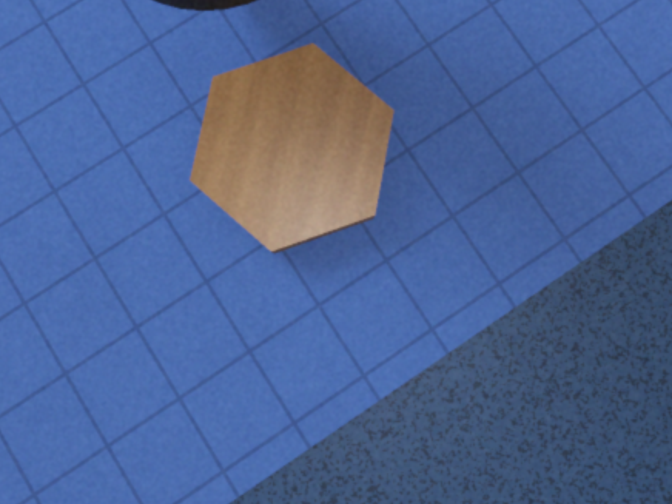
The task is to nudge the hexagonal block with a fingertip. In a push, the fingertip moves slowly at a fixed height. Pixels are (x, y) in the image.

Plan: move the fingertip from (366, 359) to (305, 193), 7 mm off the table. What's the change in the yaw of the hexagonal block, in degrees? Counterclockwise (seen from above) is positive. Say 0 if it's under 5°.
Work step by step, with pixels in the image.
In the image, it goes mostly up.
The center of mass is at (293, 148).
The push's line passes through the center of mass.
Pushing up, through the center of mass, slides it with almost no turn.
Answer: 0
